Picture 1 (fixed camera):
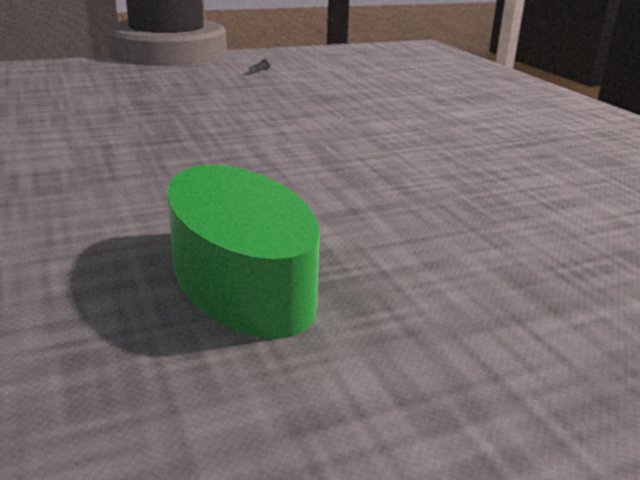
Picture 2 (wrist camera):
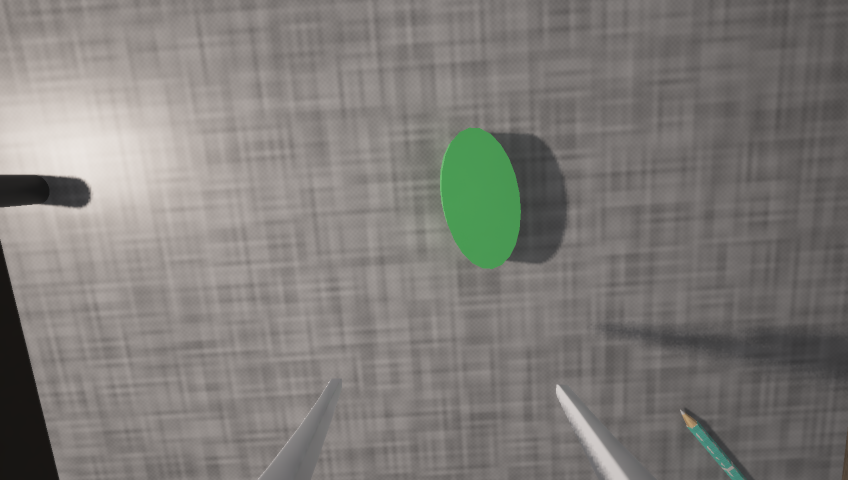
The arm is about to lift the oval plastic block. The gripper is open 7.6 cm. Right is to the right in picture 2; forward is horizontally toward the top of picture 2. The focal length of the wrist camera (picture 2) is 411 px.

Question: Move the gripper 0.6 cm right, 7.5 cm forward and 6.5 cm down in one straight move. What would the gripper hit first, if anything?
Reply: Nothing

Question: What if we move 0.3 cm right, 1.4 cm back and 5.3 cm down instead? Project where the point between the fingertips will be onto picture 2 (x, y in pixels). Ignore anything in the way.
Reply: (448, 356)

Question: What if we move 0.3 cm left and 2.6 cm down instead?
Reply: (439, 353)
